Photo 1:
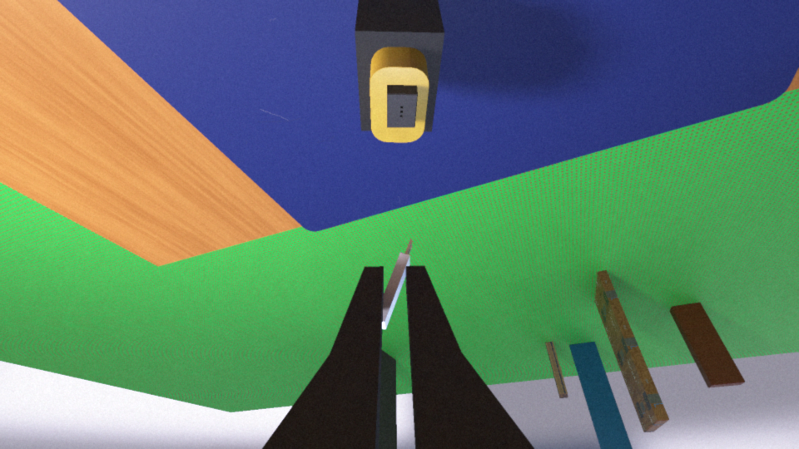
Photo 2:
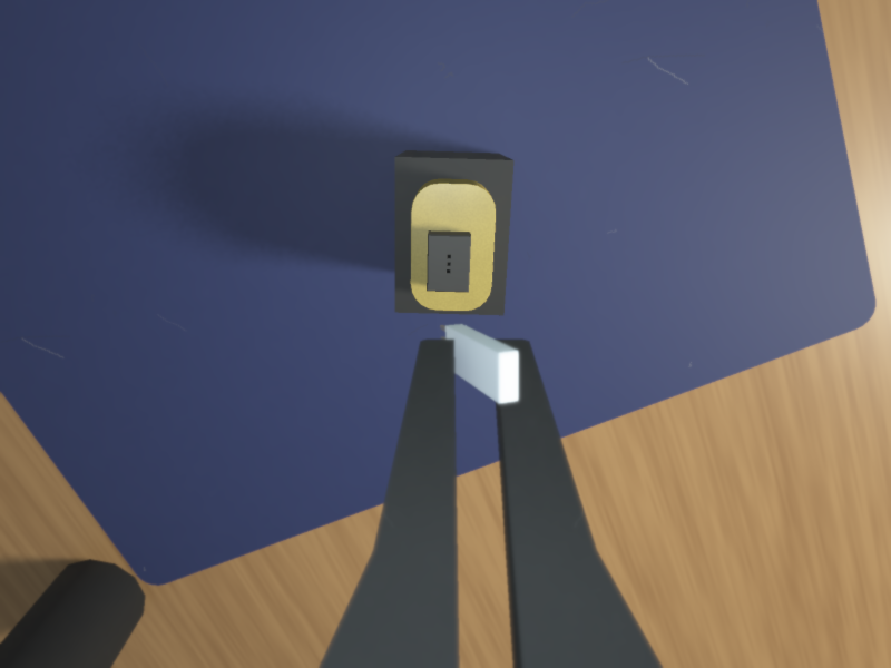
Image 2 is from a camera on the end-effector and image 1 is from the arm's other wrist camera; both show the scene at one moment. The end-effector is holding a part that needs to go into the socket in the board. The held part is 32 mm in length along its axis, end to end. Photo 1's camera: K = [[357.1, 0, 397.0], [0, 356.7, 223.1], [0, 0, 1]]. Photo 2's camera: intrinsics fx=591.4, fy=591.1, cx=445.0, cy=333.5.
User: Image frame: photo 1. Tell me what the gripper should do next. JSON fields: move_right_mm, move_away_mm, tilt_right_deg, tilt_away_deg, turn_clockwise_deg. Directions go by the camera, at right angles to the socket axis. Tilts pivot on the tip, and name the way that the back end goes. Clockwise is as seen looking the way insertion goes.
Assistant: {"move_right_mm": -1.7, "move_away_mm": -1.0, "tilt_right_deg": 21, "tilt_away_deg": -6, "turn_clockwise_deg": 2}

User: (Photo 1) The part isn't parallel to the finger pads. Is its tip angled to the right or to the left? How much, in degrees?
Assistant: right, 21°
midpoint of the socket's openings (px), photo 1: [401, 111]
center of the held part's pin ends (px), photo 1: [411, 242]
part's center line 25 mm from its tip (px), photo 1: [387, 305]
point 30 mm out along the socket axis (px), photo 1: [403, 153]
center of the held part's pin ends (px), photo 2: [442, 338]
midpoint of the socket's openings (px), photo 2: [448, 264]
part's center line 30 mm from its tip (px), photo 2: [504, 375]
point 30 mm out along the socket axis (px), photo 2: [449, 286]
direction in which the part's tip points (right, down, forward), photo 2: [-0.36, -0.20, 0.91]
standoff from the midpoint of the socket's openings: 77.3 mm
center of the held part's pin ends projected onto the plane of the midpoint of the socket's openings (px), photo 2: [443, 261]
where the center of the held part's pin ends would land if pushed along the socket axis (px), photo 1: [405, 113]
